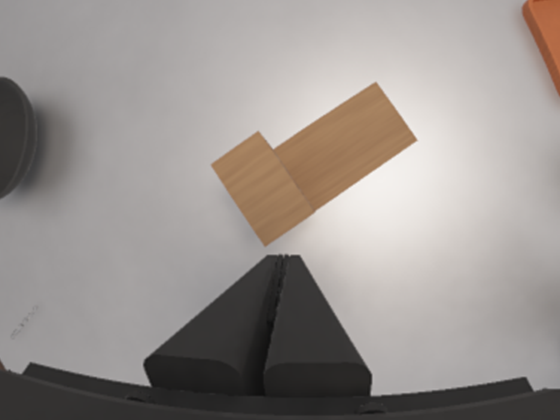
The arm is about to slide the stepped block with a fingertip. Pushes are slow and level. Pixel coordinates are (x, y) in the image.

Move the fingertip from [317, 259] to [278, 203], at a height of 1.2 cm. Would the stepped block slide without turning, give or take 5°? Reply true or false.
false
